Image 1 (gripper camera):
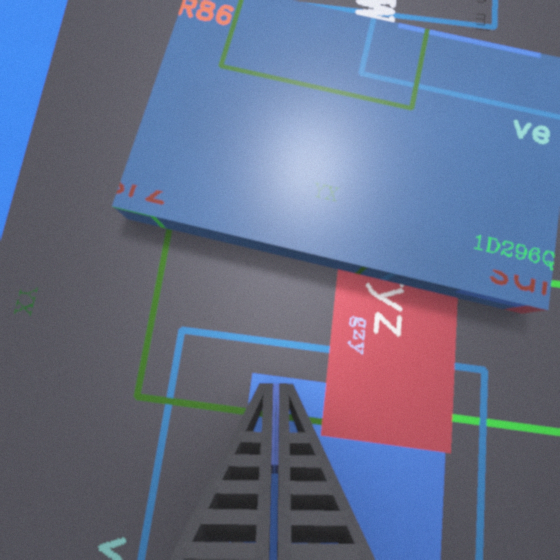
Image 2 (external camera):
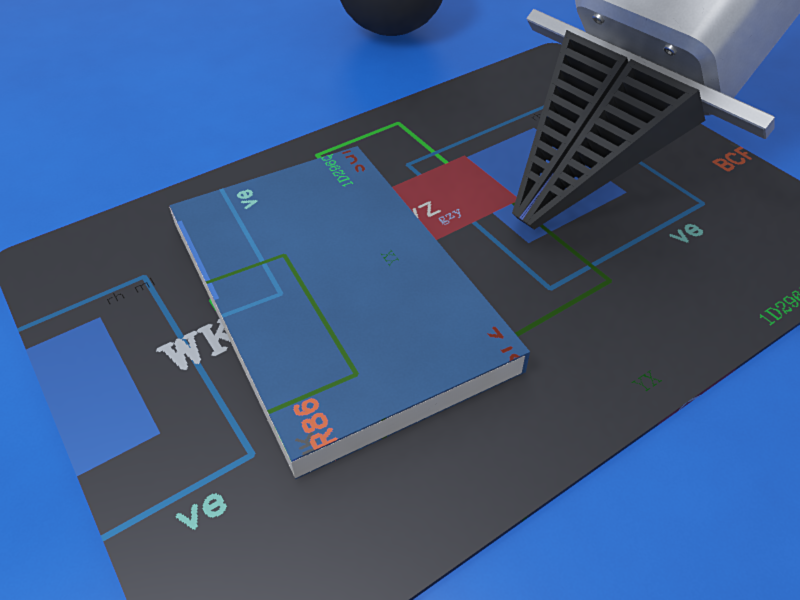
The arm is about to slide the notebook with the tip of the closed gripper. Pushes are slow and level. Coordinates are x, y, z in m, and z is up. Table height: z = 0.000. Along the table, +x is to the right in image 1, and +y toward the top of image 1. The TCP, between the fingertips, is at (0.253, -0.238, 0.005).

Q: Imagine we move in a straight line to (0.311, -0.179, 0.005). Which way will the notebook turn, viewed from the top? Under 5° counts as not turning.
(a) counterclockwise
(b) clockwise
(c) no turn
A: a

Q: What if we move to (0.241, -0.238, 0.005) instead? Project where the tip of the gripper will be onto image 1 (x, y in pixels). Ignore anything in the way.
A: (236, 388)

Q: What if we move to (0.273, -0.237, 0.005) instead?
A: (339, 384)

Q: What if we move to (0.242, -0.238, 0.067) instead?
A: (198, 438)
